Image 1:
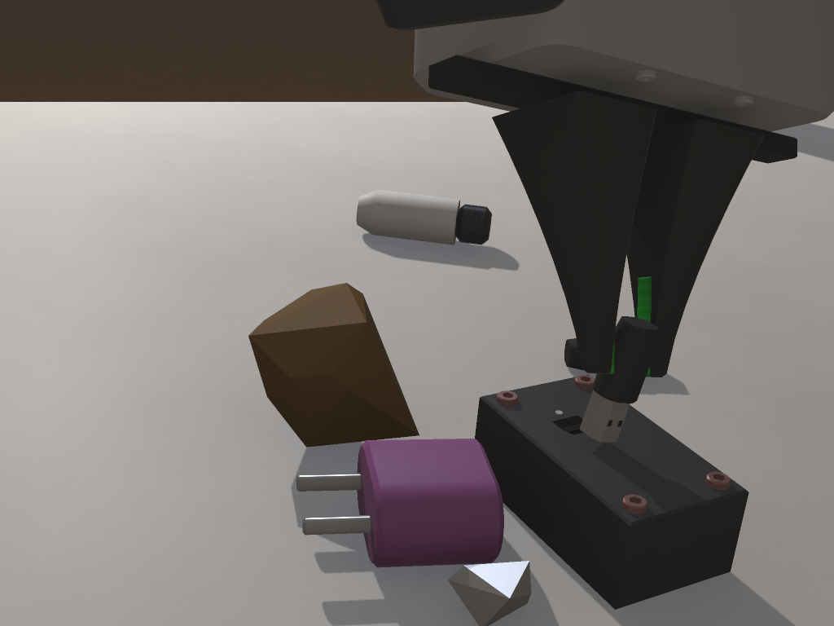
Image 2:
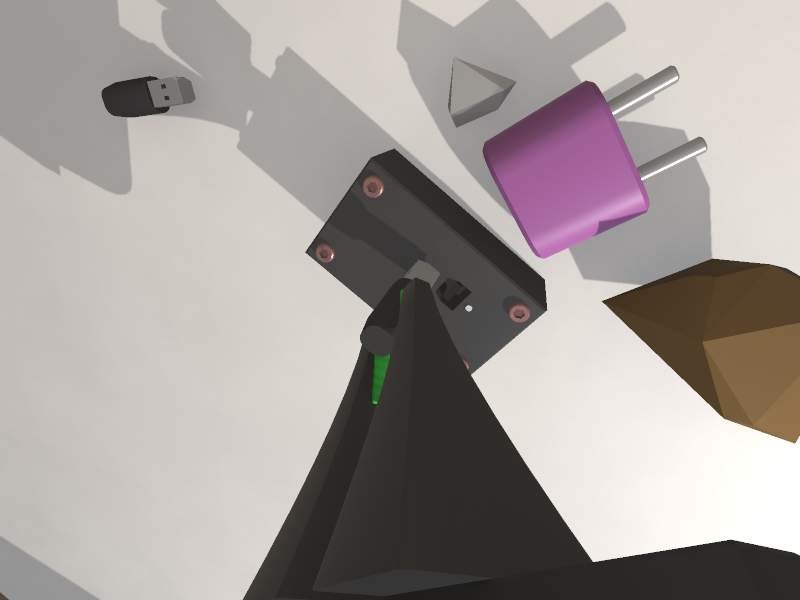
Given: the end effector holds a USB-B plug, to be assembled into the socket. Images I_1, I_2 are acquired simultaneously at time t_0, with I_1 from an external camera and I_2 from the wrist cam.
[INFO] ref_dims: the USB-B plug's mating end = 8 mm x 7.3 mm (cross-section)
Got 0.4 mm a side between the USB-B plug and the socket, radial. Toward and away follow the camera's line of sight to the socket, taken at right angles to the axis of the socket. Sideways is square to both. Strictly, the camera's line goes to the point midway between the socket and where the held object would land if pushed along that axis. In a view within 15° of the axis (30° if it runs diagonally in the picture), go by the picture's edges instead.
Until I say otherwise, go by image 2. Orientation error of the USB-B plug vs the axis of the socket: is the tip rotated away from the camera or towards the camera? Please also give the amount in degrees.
13.3 degrees towards
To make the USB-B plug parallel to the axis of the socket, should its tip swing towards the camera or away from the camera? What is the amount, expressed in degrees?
13.3 degrees away
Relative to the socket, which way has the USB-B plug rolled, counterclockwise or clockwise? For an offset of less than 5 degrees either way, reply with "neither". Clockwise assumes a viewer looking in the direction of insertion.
neither
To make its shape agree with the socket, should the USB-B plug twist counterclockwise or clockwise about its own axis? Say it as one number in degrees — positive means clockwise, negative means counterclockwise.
0.0
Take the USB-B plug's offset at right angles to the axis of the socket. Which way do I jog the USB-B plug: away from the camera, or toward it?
away
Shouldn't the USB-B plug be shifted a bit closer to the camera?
No
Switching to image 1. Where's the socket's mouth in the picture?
(573, 425)
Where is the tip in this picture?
(599, 436)
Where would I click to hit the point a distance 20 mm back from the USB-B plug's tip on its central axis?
(624, 366)
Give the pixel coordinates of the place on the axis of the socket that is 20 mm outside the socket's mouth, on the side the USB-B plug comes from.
(584, 358)
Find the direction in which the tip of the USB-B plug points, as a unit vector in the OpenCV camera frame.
[-0.27, 0.92, 0.28]
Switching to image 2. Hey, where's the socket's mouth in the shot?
(451, 293)
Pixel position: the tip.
(423, 272)
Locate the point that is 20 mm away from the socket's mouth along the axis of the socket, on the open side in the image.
(439, 323)
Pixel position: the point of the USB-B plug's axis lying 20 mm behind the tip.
(396, 312)
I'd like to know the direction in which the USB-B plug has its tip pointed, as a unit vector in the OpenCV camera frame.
[0.38, -0.56, 0.74]
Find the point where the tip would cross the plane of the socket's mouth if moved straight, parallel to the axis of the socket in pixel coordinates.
(425, 269)
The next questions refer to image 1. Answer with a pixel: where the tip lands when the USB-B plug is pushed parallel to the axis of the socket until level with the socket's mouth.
(597, 444)
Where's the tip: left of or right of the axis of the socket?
Right
